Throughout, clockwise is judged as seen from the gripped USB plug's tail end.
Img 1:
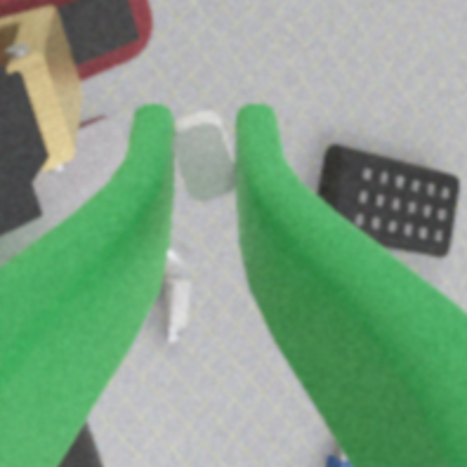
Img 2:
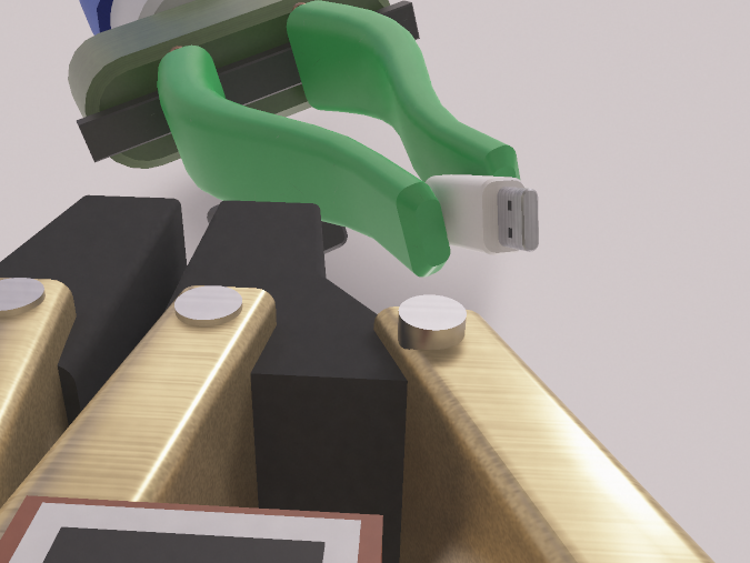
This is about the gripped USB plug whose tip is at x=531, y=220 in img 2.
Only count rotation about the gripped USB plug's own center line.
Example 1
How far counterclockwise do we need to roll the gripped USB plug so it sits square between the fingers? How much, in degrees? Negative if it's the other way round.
-18

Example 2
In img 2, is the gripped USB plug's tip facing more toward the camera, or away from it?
Toward

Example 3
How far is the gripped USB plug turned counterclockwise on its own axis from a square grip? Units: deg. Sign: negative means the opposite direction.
18
